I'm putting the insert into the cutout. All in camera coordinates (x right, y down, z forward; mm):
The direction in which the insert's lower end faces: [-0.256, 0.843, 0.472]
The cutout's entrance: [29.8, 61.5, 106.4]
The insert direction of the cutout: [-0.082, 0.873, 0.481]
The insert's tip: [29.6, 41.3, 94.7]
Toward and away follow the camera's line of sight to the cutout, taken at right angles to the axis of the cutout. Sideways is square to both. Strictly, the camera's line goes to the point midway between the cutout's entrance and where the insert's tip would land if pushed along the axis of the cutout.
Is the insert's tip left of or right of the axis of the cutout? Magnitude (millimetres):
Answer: 1.6 mm left
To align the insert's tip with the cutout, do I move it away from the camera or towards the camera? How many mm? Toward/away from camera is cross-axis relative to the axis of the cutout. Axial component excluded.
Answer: 1.5 mm away
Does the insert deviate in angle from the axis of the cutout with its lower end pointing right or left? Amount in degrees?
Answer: 8.9 deg left
